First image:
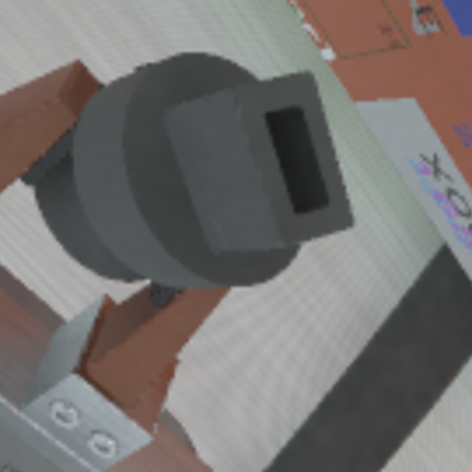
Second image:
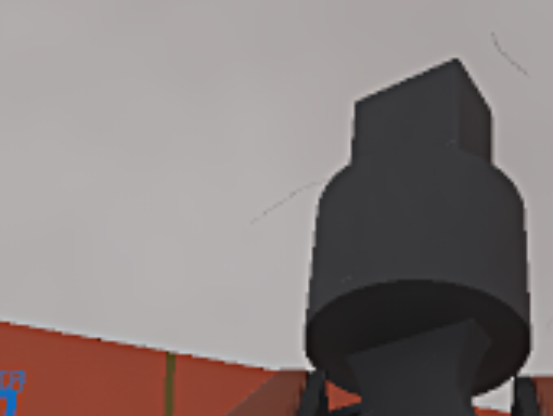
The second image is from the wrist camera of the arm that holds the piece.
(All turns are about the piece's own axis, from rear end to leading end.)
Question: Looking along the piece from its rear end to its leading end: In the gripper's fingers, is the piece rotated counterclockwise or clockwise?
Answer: counterclockwise
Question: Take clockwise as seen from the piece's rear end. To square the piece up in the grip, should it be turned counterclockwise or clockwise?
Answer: clockwise
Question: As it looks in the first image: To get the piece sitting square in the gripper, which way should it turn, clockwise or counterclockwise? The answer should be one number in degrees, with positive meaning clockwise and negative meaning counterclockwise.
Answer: -29.8
